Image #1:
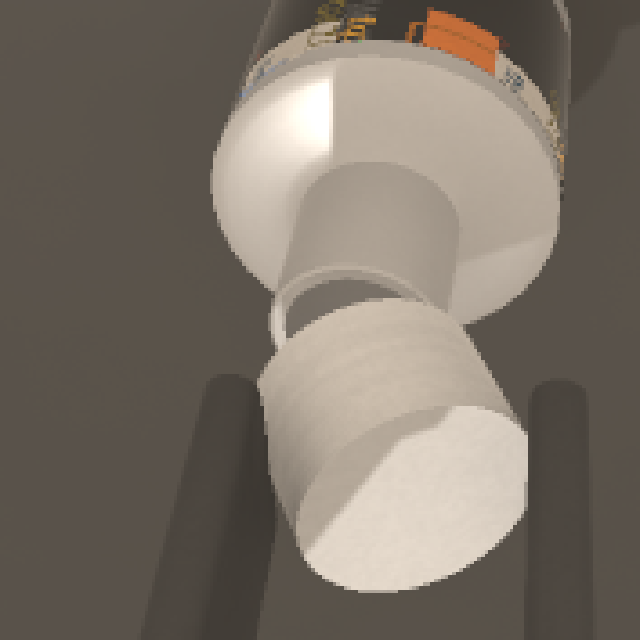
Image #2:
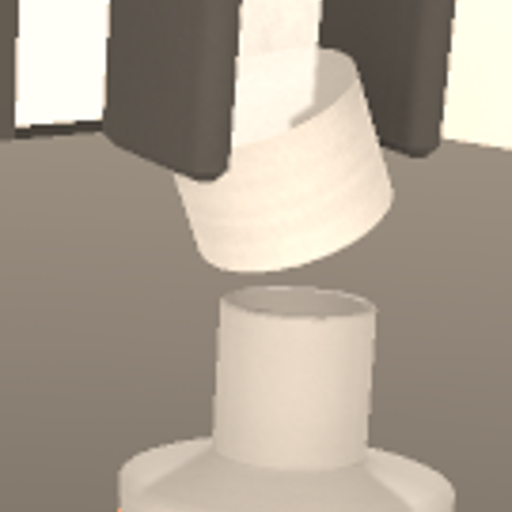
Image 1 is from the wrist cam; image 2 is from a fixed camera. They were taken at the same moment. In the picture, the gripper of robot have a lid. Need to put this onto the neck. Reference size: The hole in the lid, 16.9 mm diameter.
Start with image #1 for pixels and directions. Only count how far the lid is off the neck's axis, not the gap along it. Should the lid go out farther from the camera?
Yes
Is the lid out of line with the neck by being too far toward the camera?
Yes
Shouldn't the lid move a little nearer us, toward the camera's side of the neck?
No
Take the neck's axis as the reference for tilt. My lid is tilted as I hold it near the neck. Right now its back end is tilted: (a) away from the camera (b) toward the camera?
b
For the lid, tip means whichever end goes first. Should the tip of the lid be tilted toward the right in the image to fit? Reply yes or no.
yes
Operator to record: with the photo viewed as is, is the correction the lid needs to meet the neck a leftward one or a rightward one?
Leftward
